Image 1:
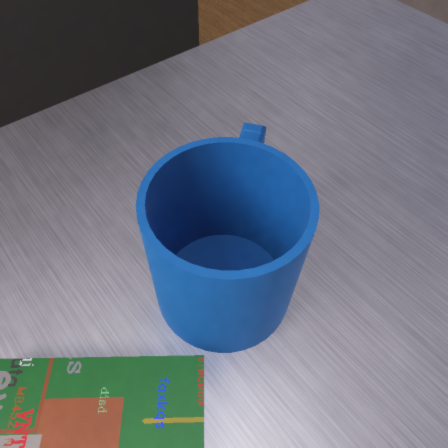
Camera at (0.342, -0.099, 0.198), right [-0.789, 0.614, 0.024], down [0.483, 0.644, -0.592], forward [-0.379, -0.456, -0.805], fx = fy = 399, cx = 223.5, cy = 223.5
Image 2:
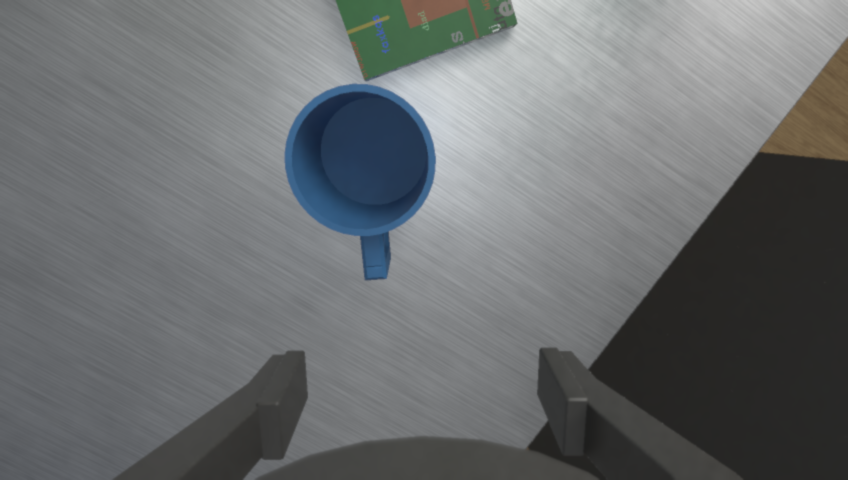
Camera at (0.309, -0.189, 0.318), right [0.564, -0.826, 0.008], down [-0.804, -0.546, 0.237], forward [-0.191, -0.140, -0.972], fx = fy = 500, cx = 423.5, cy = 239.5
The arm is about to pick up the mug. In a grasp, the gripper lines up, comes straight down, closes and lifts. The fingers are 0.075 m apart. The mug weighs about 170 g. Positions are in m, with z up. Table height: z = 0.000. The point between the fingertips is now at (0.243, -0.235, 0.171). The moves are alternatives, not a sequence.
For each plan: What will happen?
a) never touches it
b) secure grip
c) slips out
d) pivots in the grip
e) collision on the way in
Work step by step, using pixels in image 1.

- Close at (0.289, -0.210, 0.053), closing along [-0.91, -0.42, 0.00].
Open fingertips: (112, 260) and (199, 151)
Their height above the table: 0.053 m
Way in: clear.
The fingers overlap it by 0.023 m from their tips.
They meet a corner or a slope.
That's too steep for friction to hold.
Answer: c

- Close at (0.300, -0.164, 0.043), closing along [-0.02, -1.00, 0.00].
Open fingertips: (154, 235) and (255, 366)
Their height above the table: 0.043 m
Way in: a finger hits the mug at (138, 190).
Answer: e

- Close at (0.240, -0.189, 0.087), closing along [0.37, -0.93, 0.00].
Open fingertips: (202, 96) and (362, 159)
Their height above the table: 0.087 m
Way in: clear.
Between the pads: nothing. They close 0.011 m short of it.
Answer: a

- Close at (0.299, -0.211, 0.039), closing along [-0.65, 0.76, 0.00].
Open fingertips: (73, 212) and (220, 239)
Their height above the table: 0.039 m
Way in: clear.
The fingers overlap it by 0.038 m from their tips.
Width at the pads: 0.005 m
Once gripped, the pads press on it head-on.
Weight: about 170 g
Center of mass: (227, 246), 0.034 m horizontally from the middle of where it's gripped
The pads can hold that.
Answer: b

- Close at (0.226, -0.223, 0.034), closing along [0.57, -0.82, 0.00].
Open fingertips: (183, 142) and (307, 172)
Their height above the table: 0.034 m
Way in: clear.
The fingers overlap it by 0.030 m from their tips.
Width at the pads: 0.011 m
Once gripped, the pads press on it head-on.
Weight: about 170 g
Center of mass: (227, 246), 0.057 m horizontally from the middle of where it's gripped
The pads can hold that.
Answer: b
